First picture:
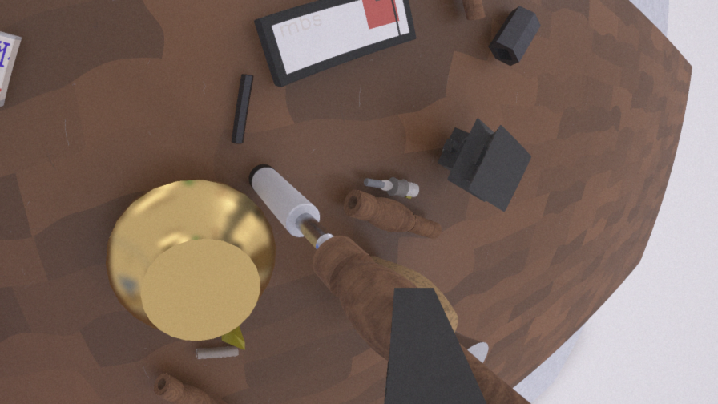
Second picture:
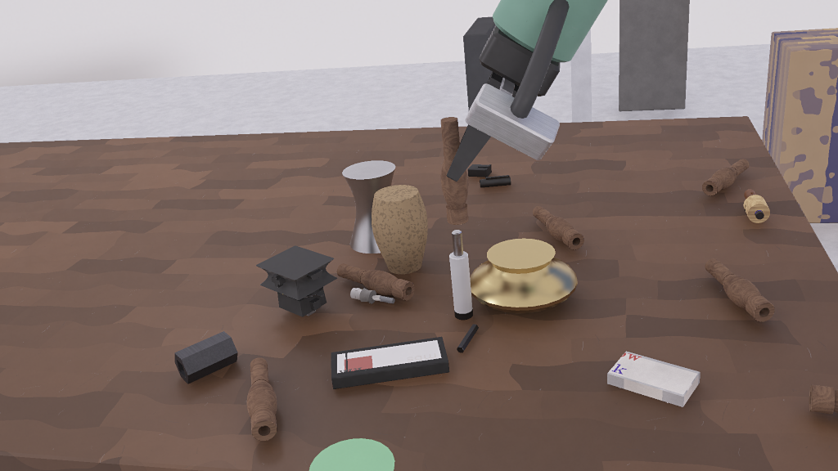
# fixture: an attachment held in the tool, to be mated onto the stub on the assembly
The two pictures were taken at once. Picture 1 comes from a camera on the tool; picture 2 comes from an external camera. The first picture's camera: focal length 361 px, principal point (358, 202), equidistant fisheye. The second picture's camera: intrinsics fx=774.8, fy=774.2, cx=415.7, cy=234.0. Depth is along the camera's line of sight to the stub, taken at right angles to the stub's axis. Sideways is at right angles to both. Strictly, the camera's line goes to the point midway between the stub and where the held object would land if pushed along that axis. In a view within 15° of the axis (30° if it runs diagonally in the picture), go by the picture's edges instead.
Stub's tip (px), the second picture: (456, 231)
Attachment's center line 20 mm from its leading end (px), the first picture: (362, 286)
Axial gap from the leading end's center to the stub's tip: 10.8 mm
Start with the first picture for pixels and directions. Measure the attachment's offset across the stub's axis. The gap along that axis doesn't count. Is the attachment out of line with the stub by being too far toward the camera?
Yes
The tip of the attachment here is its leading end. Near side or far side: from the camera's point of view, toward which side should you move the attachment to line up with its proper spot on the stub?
Far side
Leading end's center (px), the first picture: (334, 257)
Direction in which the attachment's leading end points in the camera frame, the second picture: [0.10, 0.91, 0.41]
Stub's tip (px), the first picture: (326, 244)
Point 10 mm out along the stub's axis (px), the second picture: (455, 221)
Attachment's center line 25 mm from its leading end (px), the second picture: (455, 193)
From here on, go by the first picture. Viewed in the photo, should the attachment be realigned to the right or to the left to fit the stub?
Right
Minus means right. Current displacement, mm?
1.3 mm
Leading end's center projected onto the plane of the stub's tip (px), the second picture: (458, 231)
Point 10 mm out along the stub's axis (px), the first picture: (338, 256)
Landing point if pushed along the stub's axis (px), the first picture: (321, 244)
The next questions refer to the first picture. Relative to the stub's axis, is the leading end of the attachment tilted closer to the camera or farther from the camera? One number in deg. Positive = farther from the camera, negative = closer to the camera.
0
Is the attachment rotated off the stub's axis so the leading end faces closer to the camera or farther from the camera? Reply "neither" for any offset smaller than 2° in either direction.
neither
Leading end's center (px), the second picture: (457, 220)
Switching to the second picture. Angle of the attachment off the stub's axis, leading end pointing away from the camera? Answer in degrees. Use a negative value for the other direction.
0
